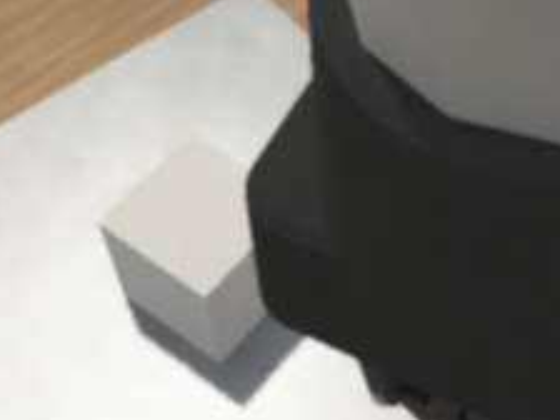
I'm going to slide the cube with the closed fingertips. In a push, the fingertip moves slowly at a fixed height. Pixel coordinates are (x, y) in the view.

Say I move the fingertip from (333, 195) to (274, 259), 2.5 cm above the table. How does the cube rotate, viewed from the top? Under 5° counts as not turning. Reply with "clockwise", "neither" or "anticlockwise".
clockwise
